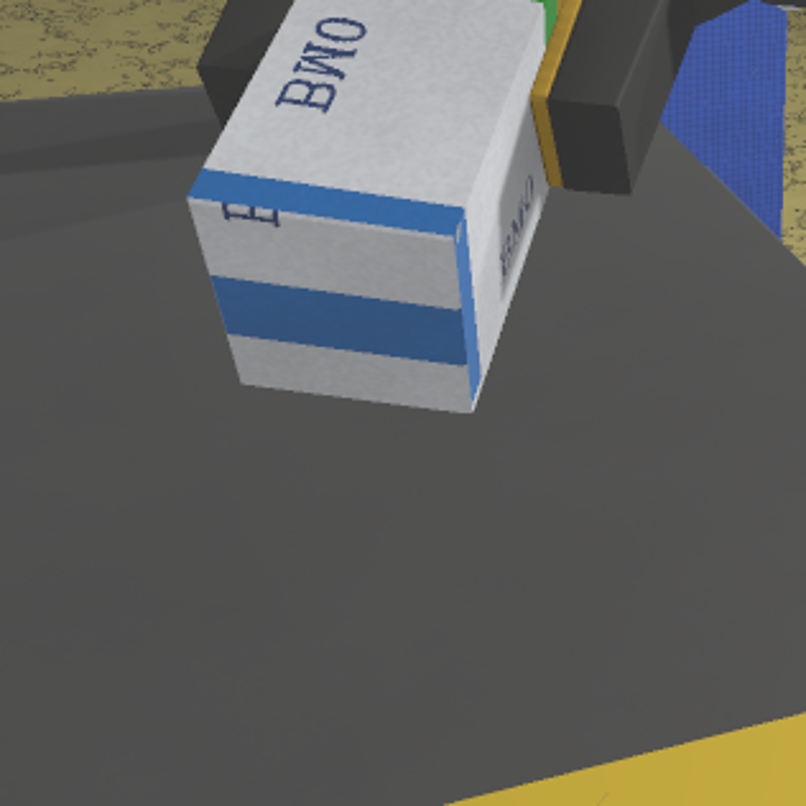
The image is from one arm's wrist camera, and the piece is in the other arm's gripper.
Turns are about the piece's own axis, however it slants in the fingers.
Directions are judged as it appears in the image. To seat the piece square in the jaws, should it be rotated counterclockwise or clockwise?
Counterclockwise
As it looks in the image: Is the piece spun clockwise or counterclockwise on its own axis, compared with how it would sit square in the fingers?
Clockwise
